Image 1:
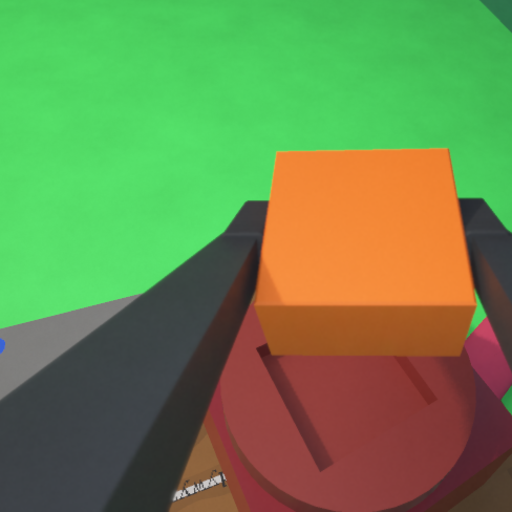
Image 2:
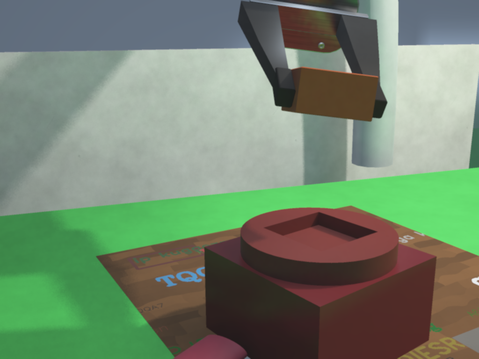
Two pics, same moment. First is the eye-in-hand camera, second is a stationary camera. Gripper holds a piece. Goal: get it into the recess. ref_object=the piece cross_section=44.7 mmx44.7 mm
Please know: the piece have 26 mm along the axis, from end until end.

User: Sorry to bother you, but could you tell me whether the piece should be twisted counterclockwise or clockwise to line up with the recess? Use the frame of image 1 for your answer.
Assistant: Counterclockwise
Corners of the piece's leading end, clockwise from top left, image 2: (282, 110), (347, 118), (370, 121), (296, 112)
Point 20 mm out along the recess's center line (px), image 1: (350, 345)
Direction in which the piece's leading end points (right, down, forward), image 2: [-0.12, 0.98, 0.14]
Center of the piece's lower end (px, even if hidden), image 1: (363, 275)
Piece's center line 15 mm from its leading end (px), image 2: (327, 91)
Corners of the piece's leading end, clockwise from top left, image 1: (290, 213), (436, 211), (456, 354), (274, 353)

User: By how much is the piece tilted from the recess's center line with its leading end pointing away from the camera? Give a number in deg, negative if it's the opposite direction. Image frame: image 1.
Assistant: 7

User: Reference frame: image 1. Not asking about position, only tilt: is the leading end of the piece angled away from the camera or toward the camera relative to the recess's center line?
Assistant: Away

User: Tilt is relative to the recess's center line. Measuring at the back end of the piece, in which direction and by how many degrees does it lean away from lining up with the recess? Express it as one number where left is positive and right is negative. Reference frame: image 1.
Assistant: +7°
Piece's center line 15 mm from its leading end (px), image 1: (363, 243)
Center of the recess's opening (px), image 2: (319, 229)
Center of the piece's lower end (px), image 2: (323, 115)
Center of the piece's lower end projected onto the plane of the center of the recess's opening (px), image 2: (320, 225)
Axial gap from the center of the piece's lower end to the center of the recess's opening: 7.03 cm
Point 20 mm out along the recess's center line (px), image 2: (320, 199)

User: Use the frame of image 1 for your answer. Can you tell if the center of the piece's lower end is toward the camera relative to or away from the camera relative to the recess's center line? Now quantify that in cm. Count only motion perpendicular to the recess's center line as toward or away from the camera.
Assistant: 0.84 cm toward

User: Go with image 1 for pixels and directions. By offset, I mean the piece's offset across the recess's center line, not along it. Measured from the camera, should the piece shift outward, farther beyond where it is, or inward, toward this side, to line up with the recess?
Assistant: Outward
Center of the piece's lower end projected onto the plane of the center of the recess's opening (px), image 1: (338, 394)

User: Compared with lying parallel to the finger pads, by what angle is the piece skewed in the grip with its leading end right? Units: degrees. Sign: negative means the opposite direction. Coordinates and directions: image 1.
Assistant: 0
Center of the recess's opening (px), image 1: (344, 373)
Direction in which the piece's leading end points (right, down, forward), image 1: [0.05, 0.65, 0.75]
